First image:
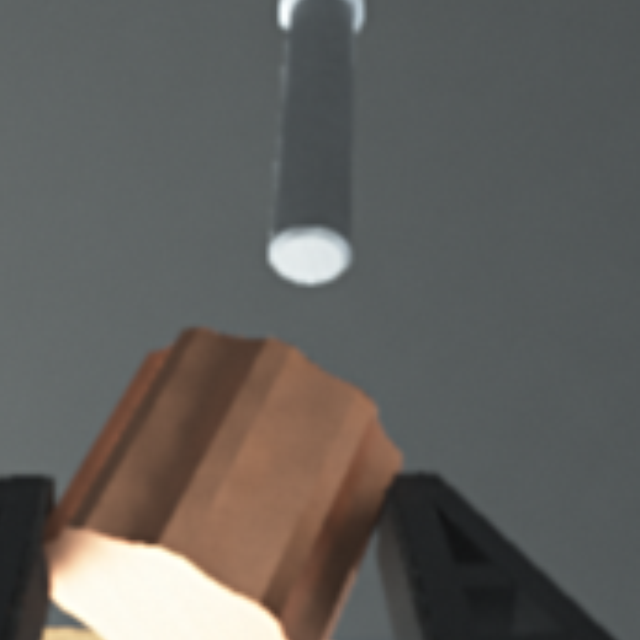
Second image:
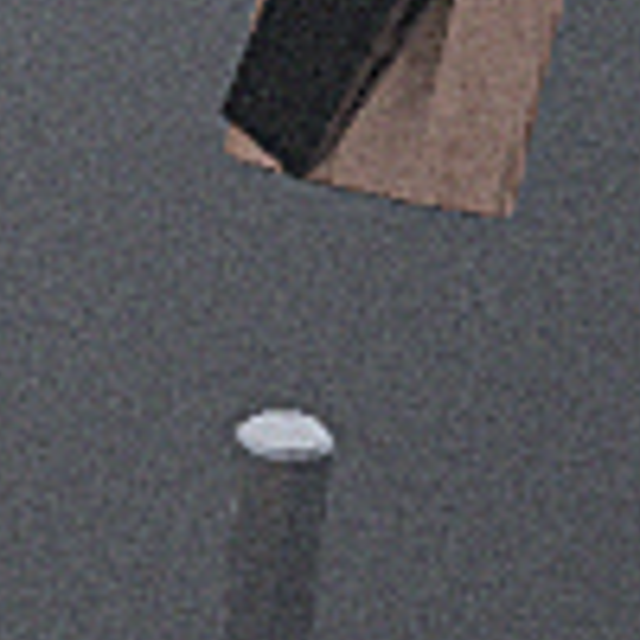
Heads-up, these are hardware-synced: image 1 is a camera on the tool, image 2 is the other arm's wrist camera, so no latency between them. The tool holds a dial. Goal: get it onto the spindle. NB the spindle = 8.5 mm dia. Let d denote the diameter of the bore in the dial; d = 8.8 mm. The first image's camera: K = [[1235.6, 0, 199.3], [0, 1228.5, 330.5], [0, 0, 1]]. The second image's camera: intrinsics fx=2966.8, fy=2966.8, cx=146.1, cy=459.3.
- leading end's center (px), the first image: [270, 418]
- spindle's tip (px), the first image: [309, 260]
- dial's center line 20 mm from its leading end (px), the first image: [175, 604]
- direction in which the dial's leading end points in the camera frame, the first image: [0.42, -0.73, 0.54]
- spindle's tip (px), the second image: [286, 430]
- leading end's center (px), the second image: [368, 185]
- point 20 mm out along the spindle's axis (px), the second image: [306, 222]
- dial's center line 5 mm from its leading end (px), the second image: [381, 127]
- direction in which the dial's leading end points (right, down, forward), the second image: [-0.21, 0.96, 0.17]
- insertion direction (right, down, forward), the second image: [-0.06, 0.88, 0.47]
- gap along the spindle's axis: 24 mm
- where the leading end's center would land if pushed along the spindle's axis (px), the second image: [341, 432]
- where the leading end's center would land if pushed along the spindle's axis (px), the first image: [283, 232]

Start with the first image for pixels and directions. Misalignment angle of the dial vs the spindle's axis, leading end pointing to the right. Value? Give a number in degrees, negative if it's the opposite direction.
+20

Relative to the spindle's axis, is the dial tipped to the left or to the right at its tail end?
left

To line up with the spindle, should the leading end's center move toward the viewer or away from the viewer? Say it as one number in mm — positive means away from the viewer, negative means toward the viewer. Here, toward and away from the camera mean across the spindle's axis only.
+4

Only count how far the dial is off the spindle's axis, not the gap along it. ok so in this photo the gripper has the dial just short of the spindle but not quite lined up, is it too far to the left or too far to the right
too far to the left

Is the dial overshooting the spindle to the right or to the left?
left

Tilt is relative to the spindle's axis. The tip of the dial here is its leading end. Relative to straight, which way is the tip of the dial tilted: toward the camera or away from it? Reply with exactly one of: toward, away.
toward

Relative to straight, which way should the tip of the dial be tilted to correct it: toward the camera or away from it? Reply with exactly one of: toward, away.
away

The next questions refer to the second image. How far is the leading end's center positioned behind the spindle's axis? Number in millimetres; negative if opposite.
+1

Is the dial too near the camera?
No

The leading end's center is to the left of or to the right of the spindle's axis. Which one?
right
